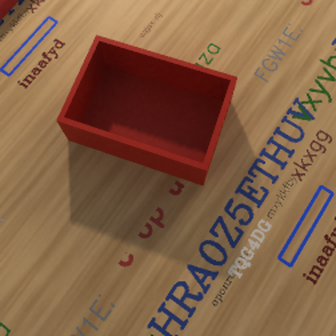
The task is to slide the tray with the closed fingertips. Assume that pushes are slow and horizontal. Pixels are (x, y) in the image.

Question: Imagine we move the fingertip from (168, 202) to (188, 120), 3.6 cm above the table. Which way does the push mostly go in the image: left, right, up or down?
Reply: up

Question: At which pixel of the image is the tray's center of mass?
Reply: (149, 112)

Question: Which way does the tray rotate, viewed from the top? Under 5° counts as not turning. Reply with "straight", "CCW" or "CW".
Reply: CCW
